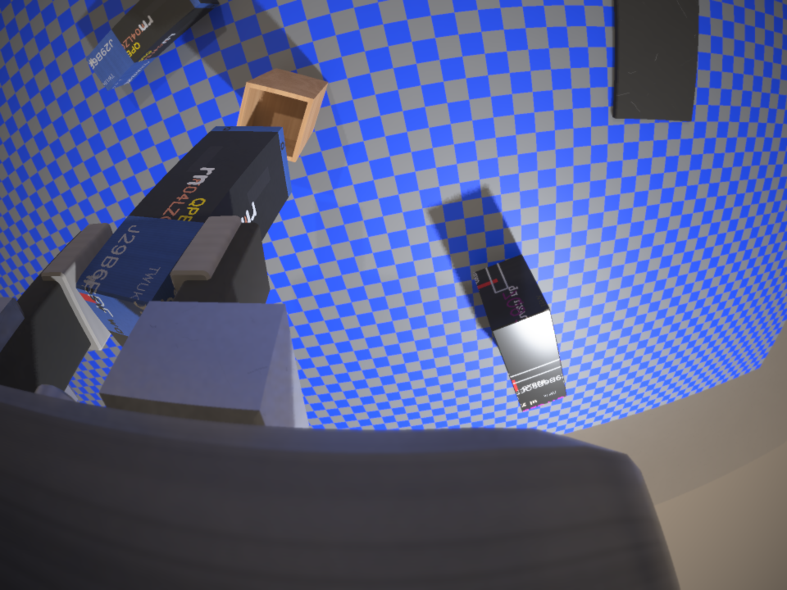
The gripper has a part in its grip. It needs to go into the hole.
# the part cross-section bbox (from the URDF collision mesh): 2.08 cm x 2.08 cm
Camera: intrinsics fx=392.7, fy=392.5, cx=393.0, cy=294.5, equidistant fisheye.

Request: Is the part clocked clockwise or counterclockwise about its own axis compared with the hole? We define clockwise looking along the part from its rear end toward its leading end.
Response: counterclockwise

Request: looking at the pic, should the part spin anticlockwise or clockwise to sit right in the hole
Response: clockwise

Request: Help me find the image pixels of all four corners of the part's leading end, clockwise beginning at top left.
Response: (218, 127), (281, 127), (291, 188), (232, 184)

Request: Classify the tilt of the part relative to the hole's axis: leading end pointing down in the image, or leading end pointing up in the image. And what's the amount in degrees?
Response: up, 10.8 deg

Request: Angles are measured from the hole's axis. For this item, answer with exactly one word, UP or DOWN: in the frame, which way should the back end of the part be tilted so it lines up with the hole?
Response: UP

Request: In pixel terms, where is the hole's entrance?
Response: (271, 122)

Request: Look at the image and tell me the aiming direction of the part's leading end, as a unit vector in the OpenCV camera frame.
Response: [0.18, -0.75, 0.63]

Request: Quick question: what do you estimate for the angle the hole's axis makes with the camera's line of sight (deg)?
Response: 19.8 deg

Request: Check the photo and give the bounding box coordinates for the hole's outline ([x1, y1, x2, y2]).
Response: [237, 87, 308, 157]

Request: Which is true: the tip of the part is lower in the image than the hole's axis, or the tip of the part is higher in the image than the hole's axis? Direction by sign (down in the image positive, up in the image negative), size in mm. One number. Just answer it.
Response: 2

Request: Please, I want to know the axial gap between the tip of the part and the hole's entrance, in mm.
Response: 32 mm

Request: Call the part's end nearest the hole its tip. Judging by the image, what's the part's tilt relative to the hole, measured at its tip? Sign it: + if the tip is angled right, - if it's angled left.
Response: 12.1°

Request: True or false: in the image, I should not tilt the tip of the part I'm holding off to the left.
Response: False

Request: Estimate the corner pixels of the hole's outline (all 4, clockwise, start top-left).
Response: (249, 87), (308, 102), (292, 157), (237, 143)

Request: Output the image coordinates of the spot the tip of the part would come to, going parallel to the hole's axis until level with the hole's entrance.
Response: (279, 128)

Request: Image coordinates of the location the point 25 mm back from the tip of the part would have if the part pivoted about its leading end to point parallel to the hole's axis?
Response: (225, 194)

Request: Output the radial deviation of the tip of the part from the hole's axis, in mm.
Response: 4 mm
